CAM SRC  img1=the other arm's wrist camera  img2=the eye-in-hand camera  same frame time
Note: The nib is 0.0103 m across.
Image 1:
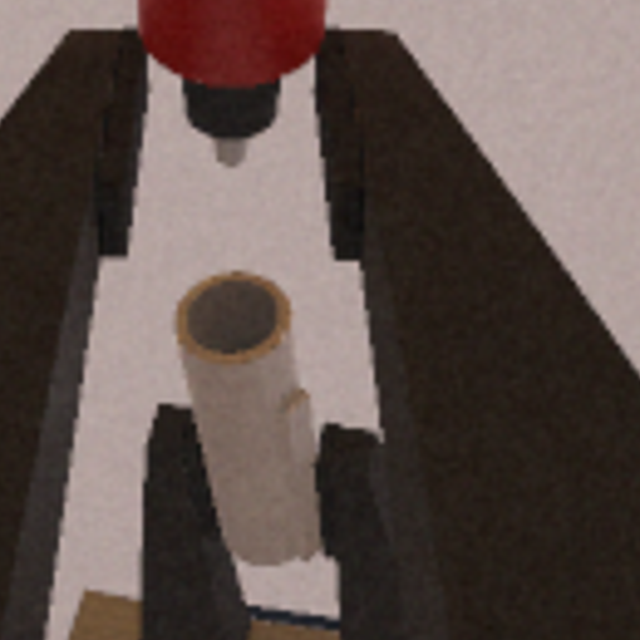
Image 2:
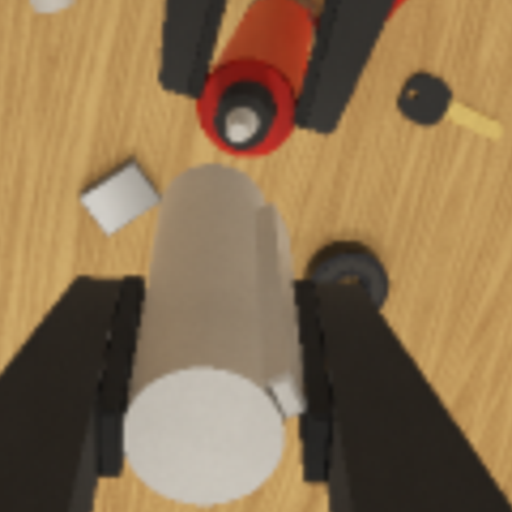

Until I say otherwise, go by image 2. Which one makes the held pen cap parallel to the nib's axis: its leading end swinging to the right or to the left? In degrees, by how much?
6 degrees right
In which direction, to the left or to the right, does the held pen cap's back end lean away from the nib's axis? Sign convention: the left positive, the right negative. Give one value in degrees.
-6
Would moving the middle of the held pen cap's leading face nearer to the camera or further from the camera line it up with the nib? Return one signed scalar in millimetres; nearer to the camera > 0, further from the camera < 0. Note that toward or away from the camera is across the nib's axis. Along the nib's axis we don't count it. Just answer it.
3
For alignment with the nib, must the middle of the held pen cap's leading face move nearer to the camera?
Yes
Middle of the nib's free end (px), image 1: (230, 156)
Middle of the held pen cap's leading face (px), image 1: (232, 316)
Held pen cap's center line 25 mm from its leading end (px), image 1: (251, 425)
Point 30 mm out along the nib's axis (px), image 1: (229, 336)
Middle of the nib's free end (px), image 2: (238, 133)
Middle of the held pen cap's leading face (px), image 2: (212, 214)
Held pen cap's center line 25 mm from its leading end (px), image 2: (209, 296)
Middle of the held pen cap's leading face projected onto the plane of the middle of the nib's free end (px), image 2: (234, 153)
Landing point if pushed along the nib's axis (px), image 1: (234, 133)
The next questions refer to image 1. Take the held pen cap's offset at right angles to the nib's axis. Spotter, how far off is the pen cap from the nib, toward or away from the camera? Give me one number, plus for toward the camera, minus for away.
-3 mm
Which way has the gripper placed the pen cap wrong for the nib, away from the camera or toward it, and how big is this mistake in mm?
Away from the camera, 3 mm.
